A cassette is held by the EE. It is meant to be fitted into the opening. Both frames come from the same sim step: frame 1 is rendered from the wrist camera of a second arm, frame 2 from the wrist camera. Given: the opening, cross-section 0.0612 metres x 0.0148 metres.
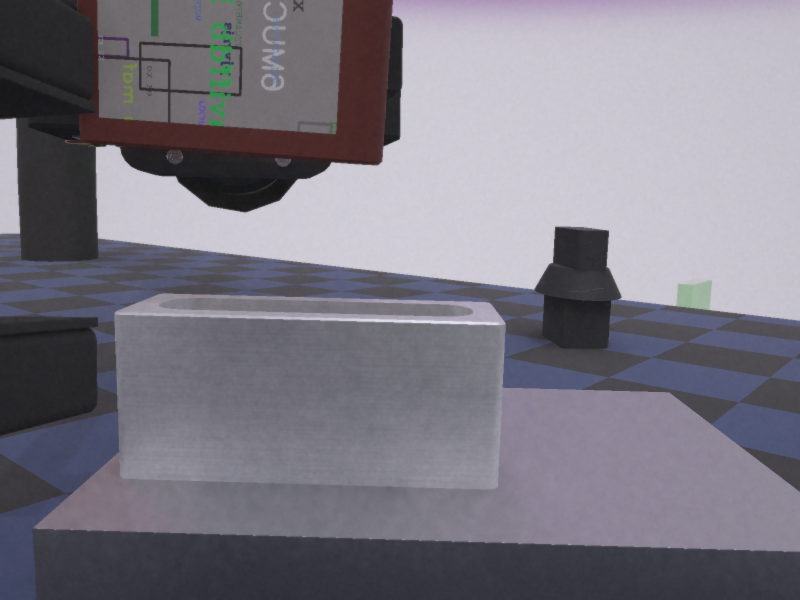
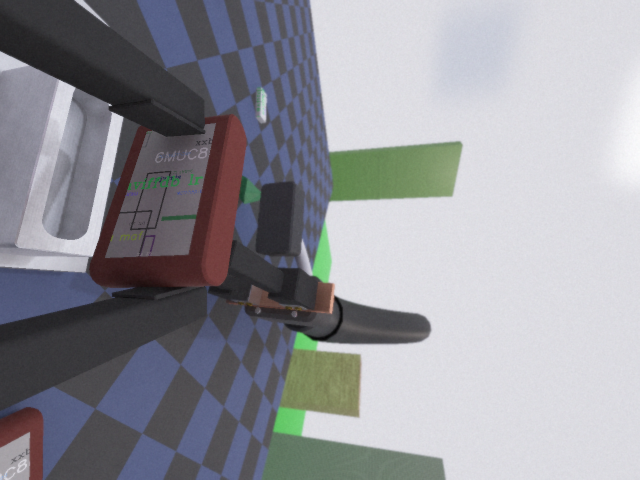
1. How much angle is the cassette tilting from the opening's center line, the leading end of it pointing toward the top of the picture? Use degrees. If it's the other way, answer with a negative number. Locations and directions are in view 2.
-1
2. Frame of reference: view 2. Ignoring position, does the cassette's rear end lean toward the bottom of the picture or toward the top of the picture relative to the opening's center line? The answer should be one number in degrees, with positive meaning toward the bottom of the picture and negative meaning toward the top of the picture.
-1
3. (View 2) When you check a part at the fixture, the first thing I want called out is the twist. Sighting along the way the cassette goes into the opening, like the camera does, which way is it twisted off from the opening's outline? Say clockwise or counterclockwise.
clockwise
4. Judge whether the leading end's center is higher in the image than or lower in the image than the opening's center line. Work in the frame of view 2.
lower
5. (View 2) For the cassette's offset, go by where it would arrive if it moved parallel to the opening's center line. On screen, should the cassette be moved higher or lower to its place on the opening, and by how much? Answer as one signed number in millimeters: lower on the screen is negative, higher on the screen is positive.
+14.7 mm
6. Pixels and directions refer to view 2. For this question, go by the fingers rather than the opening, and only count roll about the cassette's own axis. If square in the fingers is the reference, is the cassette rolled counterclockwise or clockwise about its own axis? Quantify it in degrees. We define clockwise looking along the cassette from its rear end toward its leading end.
clockwise, 23 degrees
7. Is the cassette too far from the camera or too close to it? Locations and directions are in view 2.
Too close to the camera, by 9.7 mm.
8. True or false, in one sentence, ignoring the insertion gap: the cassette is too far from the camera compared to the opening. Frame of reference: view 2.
False, it is not too far from the camera.
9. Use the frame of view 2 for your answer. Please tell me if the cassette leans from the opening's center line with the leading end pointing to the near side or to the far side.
near side
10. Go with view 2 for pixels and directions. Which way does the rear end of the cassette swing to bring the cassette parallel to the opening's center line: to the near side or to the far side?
near side
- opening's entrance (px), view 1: [317, 306]
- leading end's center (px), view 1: [229, 153]
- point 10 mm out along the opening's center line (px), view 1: [317, 256]
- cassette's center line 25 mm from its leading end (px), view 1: [232, 17]
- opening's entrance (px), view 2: [81, 161]
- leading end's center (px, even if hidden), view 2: [131, 200]
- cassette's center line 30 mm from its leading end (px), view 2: [212, 193]
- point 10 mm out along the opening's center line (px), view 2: [101, 159]
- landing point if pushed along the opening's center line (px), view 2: [66, 203]
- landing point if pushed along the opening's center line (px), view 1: [230, 303]
